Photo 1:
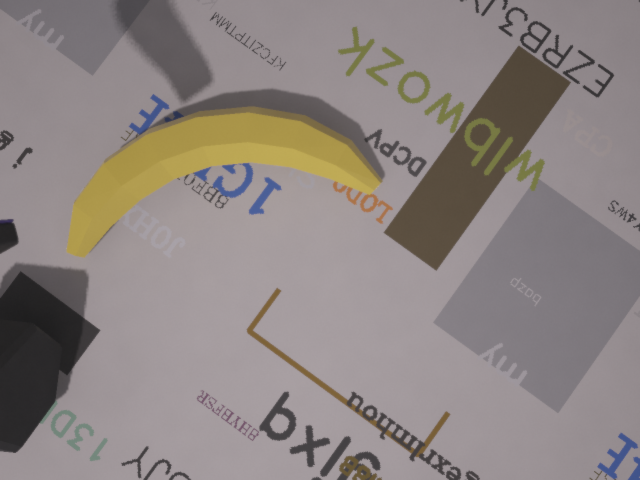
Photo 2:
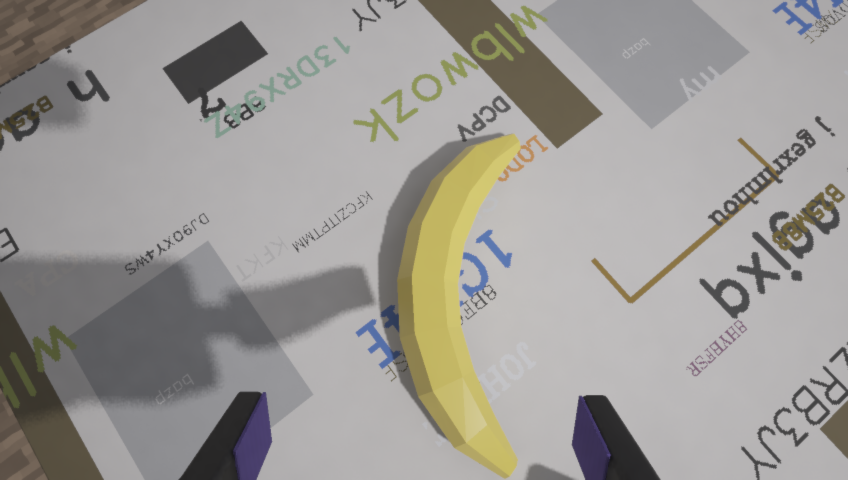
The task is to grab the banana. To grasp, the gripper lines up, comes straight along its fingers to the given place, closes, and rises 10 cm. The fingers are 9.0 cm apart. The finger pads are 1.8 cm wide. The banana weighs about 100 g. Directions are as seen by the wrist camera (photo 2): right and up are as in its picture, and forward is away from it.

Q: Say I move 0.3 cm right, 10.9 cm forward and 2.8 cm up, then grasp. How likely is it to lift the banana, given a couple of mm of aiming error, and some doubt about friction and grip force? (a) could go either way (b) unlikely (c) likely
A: a

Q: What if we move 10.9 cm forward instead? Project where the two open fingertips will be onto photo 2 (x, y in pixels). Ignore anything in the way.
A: [337, 338] and [508, 340]

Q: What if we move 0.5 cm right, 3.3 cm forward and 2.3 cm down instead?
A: [313, 446] and [559, 448]

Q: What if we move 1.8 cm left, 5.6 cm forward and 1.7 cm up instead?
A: [271, 324] and [488, 326]

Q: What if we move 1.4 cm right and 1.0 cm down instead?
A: [315, 451] and [621, 454]
